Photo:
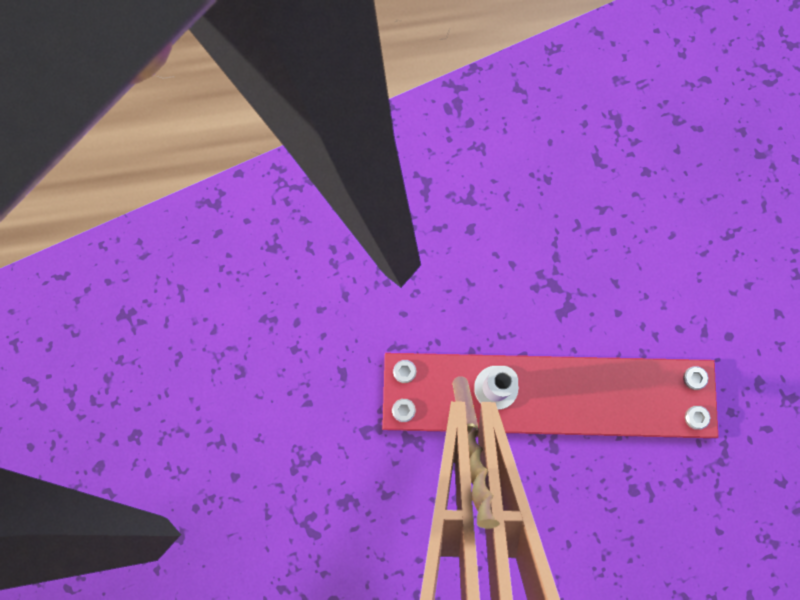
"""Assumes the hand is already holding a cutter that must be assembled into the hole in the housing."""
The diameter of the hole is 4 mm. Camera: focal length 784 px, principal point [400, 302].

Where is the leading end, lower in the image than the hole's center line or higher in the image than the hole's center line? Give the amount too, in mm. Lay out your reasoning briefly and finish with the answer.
Leading end at [460, 383], hole at [502, 381]
Gap along the axis ≈ 3.3 mm
Pushed straight in, it lands at [459, 384]
Its miss has a component of 3.2 px down in the image
Scale that way ≈ 4.22 px/mm
Offset = 3.2 / 4.22 = 0.8 mm
Answer: 0.8 mm lower

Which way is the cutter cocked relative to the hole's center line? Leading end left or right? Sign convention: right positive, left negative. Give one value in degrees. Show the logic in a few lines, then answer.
Leading end at [460, 383]
50 mm back along its center line: [480, 482]
If it were straight, that would be at [473, 355]
The difference has a component of 6.6 px right
At about 5.86 px/mm, that's 6.6 / 5.86 = 1.1 mm
Its upper end leans asin(1.1 / 50) = 1° that way, so its leading end points left
Answer: -1

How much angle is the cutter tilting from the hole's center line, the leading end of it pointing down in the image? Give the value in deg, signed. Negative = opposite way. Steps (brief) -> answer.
Leading end at [460, 383]
50 mm back along its center line: [480, 482]
If it were straight, that would be at [473, 355]
The difference has a component of 126.3 px down in the image
At about 5.9 px/mm, that's 126.3 / 5.9 = 21.4 mm
Its upper end leans asin(21.4 / 50) = 25° that way, so its leading end points up in the image
Answer: -25

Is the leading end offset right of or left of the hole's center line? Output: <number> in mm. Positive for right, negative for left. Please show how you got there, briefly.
Leading end at [460, 383], hole at [502, 381]
Gap along the axis ≈ 3.3 mm
Pushed straight in, it lands at [459, 384]
Its miss has a component of 43.2 px left
Scale that way ≈ 4.23 px/mm
Offset = 43.2 / 4.23 = 10.2 mm
Answer: -10.2

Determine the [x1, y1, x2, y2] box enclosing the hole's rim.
[494, 372, 511, 389]

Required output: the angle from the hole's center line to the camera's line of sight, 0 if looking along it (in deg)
8
